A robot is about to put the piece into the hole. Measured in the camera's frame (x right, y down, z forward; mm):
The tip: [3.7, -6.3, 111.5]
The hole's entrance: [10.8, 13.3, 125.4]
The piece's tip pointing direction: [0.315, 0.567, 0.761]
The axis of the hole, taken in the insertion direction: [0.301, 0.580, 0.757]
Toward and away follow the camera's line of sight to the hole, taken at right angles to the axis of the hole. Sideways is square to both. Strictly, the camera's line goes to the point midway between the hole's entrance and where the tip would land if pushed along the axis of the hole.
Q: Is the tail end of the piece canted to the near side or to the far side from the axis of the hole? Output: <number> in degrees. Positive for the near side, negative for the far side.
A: 0
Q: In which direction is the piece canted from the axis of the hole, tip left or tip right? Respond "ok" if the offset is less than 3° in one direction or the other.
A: ok
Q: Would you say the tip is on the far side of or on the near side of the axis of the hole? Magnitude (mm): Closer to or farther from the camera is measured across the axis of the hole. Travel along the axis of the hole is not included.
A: far side, 6.8 mm
